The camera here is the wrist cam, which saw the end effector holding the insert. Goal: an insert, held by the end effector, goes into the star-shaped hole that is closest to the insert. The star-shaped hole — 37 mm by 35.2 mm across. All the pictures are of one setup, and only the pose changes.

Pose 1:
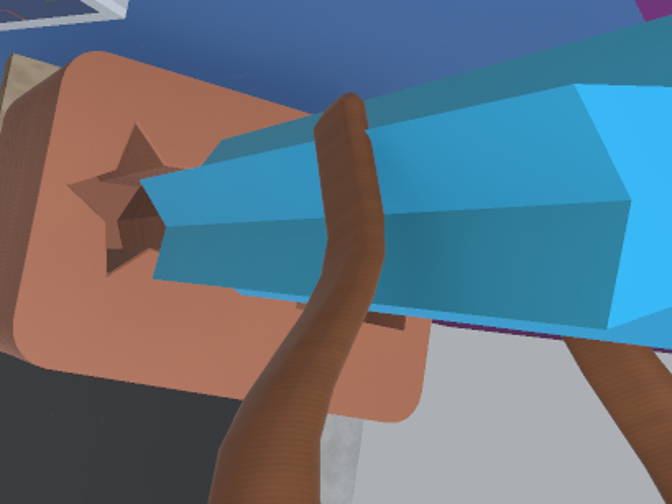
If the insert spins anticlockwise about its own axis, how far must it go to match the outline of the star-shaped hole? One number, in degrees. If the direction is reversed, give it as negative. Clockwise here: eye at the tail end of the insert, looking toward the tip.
17
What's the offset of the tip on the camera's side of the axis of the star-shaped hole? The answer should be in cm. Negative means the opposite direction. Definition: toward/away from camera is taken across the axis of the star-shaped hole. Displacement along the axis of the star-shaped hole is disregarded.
-0.4
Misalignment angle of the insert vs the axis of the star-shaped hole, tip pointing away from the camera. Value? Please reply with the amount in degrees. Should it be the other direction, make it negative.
3
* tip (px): [208, 220]

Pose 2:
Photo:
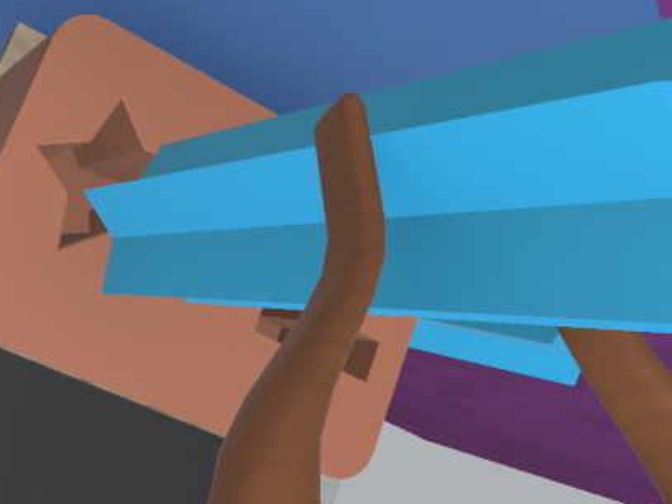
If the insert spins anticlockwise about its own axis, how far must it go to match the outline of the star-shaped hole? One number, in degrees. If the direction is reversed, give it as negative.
1
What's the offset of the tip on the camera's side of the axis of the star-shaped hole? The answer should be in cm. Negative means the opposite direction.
-0.1
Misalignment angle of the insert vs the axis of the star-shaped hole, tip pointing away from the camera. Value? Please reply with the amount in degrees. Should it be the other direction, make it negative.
-7
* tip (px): [153, 228]

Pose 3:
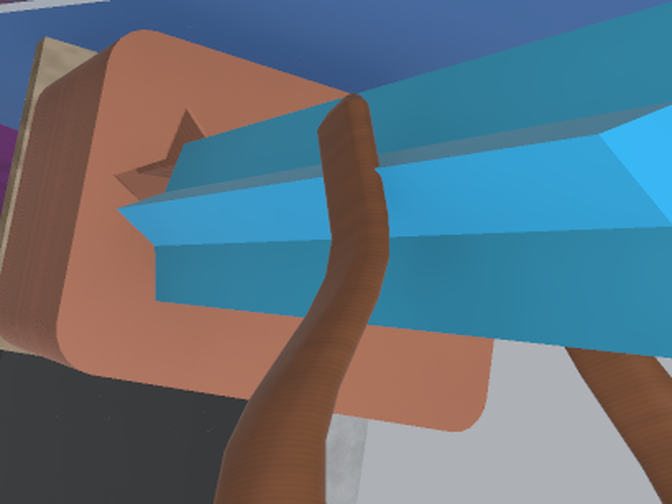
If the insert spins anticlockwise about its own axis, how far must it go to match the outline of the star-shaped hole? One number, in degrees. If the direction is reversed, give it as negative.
0
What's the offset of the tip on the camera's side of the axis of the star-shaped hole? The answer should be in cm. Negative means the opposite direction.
0.5
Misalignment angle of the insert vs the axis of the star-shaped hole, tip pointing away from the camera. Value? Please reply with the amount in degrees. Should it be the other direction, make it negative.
0
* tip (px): [193, 226]

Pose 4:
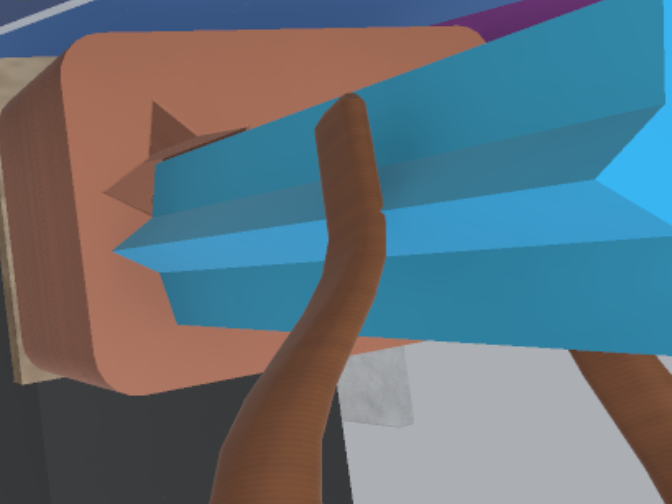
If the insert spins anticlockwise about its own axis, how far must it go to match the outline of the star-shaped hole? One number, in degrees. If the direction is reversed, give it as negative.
-1
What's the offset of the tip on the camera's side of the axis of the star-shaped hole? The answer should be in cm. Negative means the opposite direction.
0.3
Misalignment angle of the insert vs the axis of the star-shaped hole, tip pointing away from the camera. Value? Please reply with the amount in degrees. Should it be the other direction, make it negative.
0
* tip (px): [189, 240]
